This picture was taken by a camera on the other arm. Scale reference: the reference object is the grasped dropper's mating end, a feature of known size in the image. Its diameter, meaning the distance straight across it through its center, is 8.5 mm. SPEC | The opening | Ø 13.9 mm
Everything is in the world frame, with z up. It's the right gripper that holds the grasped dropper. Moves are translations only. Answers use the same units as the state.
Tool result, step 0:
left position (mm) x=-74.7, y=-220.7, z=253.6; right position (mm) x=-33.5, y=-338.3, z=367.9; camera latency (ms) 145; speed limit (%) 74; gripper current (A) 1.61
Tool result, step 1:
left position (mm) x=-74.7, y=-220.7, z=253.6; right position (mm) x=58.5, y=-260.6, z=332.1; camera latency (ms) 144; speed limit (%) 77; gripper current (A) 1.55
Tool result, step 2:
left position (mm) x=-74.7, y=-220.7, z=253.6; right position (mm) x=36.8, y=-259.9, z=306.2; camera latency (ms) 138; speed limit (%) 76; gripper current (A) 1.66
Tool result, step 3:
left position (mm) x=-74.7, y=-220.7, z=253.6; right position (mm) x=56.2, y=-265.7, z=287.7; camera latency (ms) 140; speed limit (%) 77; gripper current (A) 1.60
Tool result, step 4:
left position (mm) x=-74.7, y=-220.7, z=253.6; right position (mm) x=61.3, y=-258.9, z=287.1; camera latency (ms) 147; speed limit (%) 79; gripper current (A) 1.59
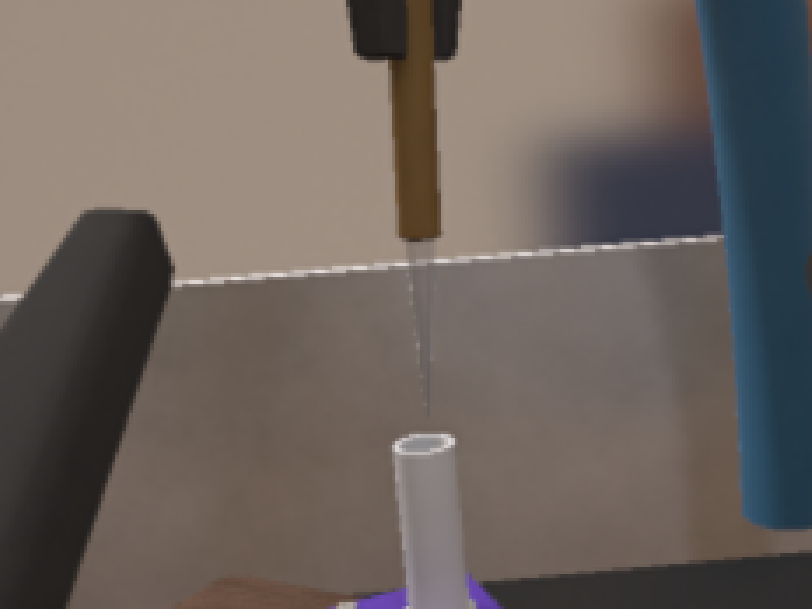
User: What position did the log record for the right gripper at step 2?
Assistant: x=36.8, y=-259.9, z=306.2
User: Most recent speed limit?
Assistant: 79%
